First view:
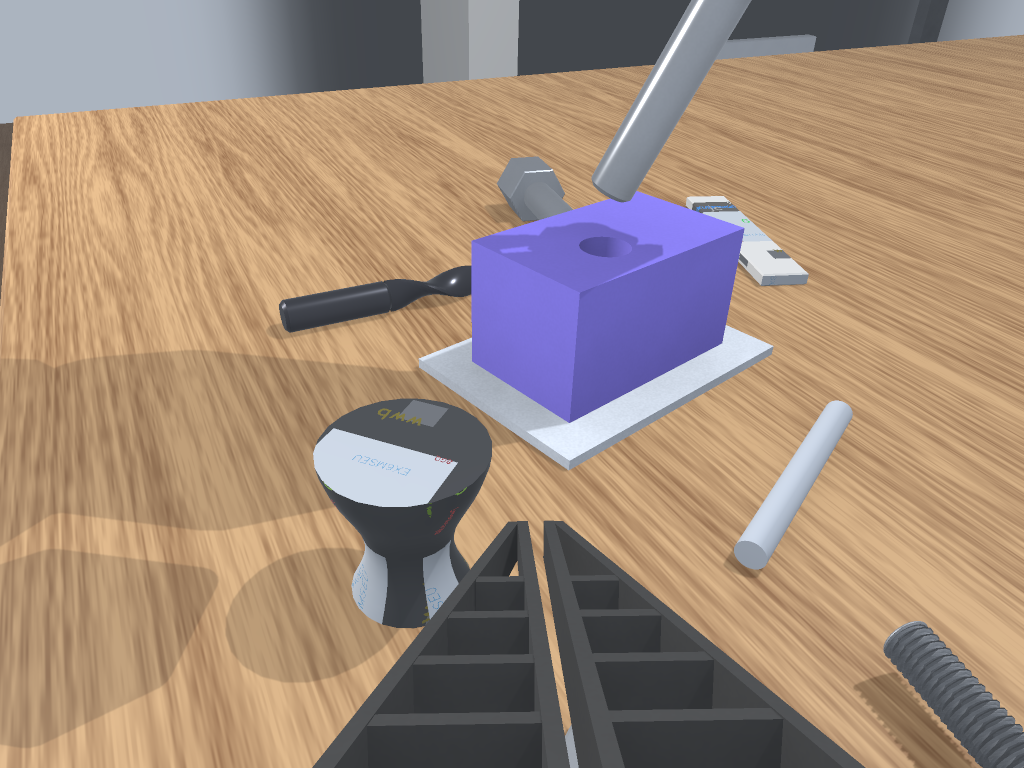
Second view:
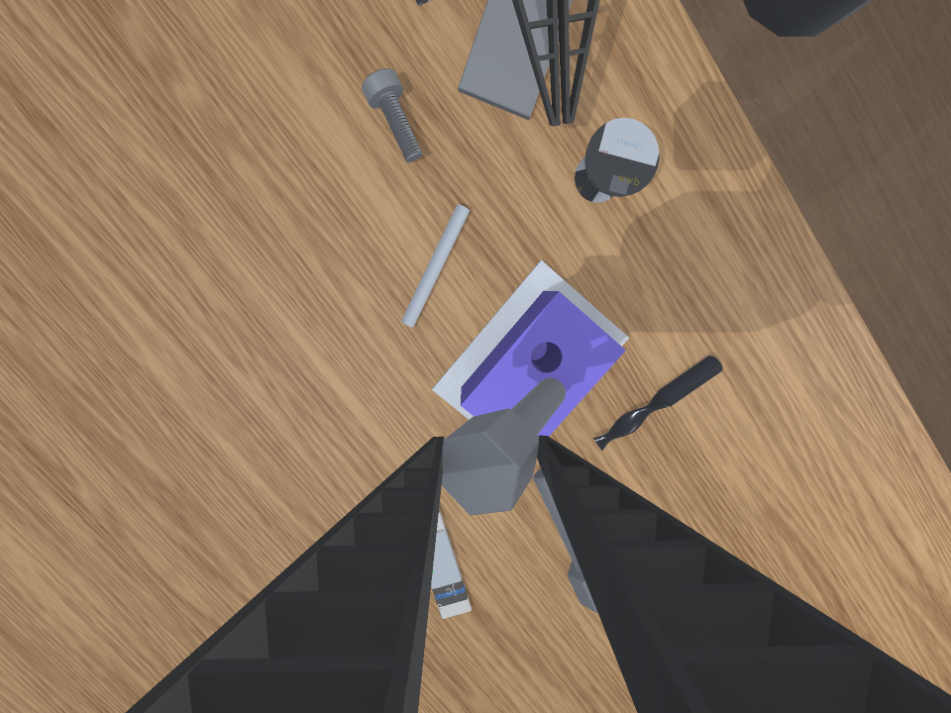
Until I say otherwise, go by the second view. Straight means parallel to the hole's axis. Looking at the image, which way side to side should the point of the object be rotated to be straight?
Left

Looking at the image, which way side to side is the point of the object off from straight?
Right

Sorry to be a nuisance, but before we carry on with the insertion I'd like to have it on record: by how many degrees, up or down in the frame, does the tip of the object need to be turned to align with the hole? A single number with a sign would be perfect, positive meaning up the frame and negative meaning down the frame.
-3°

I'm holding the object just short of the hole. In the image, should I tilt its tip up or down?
Down

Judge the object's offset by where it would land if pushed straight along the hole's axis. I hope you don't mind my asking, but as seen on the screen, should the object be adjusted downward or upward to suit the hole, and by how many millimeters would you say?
Upward, 13.9 mm

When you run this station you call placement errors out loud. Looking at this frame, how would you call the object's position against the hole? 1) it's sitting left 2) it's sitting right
2
